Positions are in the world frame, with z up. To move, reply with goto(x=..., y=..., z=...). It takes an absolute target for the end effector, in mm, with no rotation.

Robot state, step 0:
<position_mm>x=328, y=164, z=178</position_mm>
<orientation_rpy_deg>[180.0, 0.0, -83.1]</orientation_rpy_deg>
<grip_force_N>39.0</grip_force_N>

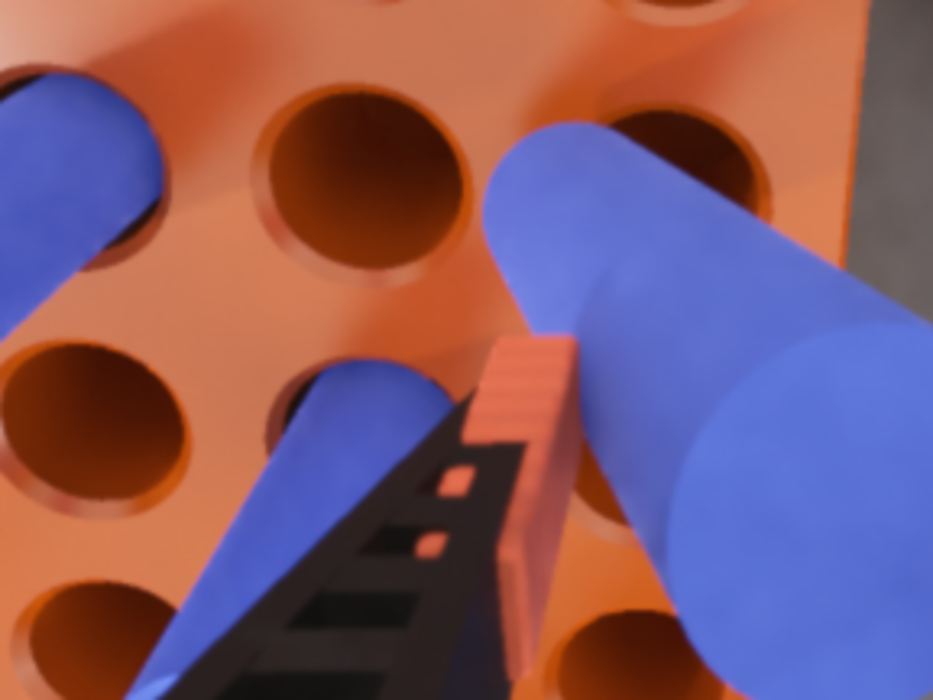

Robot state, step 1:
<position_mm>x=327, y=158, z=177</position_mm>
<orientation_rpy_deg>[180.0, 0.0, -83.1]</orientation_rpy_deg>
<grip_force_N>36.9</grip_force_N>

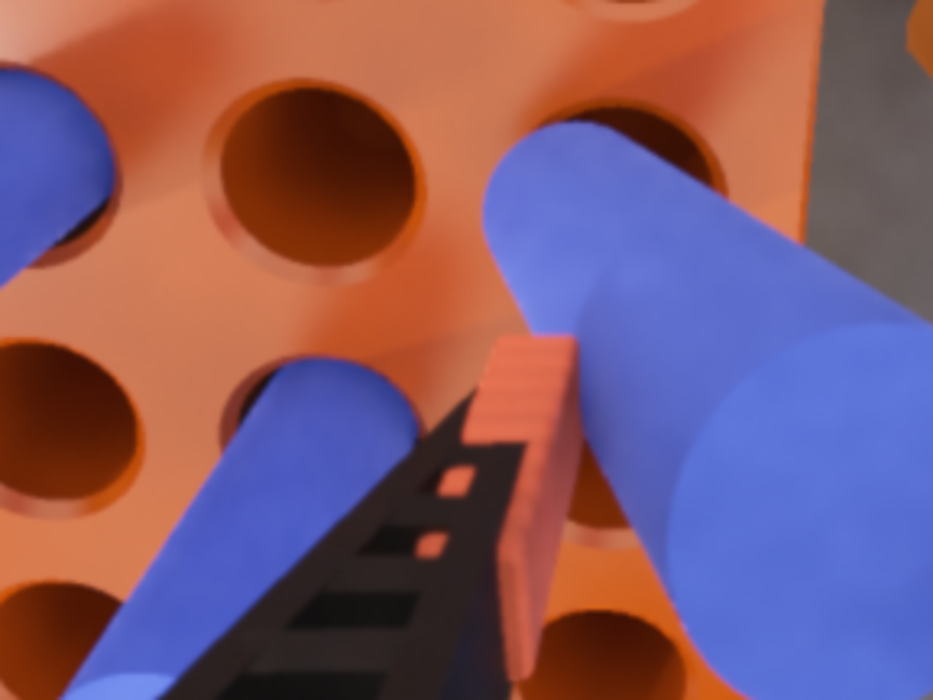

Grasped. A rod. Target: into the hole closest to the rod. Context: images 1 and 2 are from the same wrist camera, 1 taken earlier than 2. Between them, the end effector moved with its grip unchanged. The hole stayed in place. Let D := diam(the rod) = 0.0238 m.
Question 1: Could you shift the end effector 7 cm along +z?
goto(x=327, y=158, z=247)

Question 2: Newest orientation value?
[180.0, 0.0, -83.1]

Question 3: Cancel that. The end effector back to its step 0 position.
goto(x=328, y=164, z=178)
